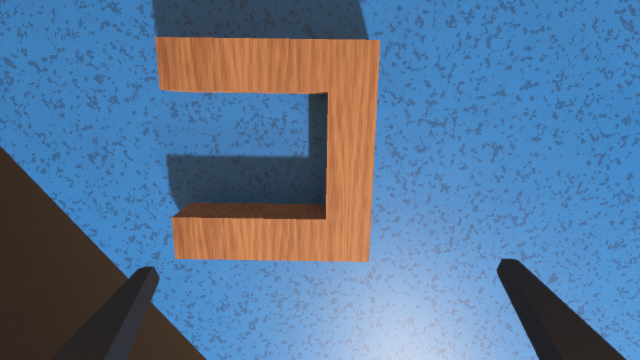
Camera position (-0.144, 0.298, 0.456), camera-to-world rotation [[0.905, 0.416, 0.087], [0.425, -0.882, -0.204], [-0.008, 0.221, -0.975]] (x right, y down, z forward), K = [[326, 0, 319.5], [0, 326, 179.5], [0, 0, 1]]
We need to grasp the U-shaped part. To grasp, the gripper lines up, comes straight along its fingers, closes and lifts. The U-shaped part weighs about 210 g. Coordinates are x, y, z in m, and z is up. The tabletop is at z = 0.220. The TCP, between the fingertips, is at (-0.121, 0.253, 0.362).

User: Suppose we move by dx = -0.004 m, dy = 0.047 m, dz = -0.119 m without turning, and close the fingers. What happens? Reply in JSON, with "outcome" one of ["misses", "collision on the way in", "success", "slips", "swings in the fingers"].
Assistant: {"outcome": "success"}

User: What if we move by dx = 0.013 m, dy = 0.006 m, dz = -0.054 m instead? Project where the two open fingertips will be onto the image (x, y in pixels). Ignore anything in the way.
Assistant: (242, 216) and (469, 210)

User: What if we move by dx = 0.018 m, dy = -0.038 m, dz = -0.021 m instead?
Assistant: (194, 339) and (459, 334)

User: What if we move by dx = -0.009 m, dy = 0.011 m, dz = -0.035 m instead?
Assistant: (187, 199) and (449, 192)

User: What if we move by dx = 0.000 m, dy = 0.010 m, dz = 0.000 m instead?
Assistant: (167, 244) and (517, 236)

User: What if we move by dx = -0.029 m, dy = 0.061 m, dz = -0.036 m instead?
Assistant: (183, 62) and (470, 53)
